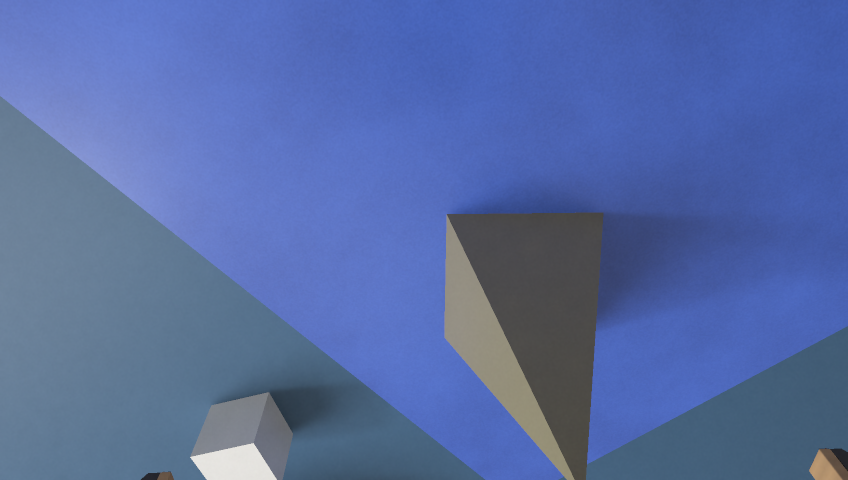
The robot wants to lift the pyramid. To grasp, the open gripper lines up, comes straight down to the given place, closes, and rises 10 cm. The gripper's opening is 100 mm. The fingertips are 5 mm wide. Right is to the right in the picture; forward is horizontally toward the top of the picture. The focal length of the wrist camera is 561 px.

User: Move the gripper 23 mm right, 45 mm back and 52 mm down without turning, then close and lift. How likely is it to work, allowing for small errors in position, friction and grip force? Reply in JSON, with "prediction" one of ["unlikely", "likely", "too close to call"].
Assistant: {"prediction": "too close to call"}
